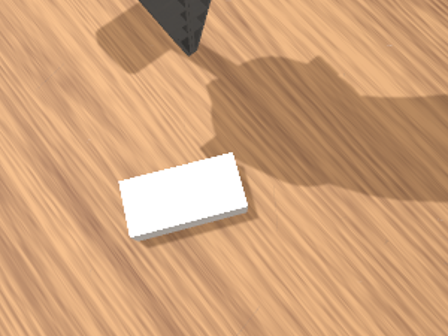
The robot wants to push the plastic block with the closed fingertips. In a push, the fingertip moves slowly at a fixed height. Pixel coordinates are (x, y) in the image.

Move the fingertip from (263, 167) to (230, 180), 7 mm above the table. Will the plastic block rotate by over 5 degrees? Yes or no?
No
